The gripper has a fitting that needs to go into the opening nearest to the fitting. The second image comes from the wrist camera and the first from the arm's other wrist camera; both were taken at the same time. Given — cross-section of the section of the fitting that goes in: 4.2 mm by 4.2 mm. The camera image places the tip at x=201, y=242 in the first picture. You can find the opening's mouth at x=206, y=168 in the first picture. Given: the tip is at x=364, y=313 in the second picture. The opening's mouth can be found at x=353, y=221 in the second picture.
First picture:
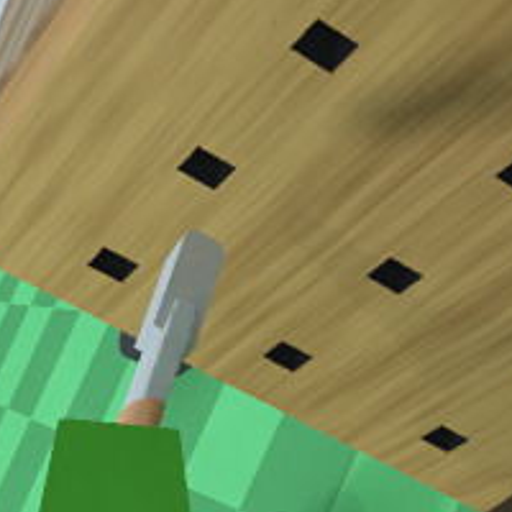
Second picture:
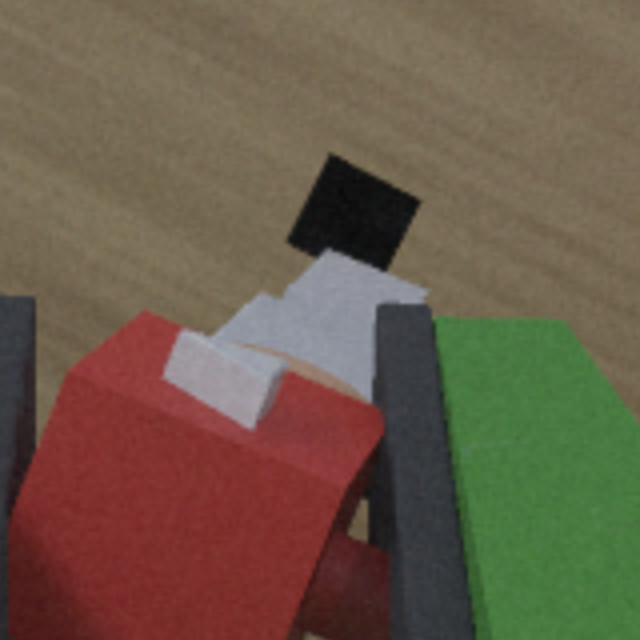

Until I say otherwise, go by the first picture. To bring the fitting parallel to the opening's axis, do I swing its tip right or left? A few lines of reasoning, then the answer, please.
Tip at x=201, y=242
20 mm back along its center line: x=142, y=410
If it were straight, that would be at x=154, y=421
The difference has a component of 14.5 px left
At about 11.65 px/mm, that's 14.5 / 11.65 = 1.2 mm
Its tail end leans asin(1.2 / 20) = 3° that way, so its tip points right
Final answer: left

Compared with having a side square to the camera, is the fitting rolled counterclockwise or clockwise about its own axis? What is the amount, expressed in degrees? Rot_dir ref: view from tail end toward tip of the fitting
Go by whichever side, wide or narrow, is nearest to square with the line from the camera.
13° clockwise

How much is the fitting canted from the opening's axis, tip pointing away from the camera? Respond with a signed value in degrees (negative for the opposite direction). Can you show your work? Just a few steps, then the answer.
If it were straight, the fitting would be seen about 52° from end-on
It's seen about 49° from end-on
Its tail end leans 52 - 49 = 3° toward the camera, so its tip points away from the camera
Final answer: 3

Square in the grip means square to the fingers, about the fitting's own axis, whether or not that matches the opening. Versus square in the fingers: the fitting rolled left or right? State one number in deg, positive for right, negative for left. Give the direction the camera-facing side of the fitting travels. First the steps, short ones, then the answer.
Across its tip, its midline runs from x=189, y=236 to x=212, y=248
Square in the fingers, that would run from x=188, y=238 to x=214, y=245
So it's rolled about 20° right
Final answer: 20

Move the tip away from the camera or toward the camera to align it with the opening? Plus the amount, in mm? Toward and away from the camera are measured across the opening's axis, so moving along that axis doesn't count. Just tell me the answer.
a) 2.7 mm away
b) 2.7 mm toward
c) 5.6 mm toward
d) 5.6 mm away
a

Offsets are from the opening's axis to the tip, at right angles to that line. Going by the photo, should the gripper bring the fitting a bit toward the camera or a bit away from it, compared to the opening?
A bit away from the camera, 2.7 mm.

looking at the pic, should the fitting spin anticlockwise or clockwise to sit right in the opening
clockwise

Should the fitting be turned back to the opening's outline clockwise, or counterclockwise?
clockwise

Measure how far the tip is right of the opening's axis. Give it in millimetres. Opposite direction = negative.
1.3

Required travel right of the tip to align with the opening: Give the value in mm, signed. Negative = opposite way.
-1.3
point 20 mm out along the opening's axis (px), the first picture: x=162, y=331
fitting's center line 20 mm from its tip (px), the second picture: x=289, y=399
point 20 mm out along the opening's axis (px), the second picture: x=251, y=316
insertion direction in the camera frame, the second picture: [0.24, -0.15, 0.96]
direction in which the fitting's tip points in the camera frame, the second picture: [0.18, -0.09, 0.98]
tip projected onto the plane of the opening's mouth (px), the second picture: x=412, y=261
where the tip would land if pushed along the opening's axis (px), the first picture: x=224, y=154

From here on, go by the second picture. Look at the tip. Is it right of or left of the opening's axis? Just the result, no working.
right
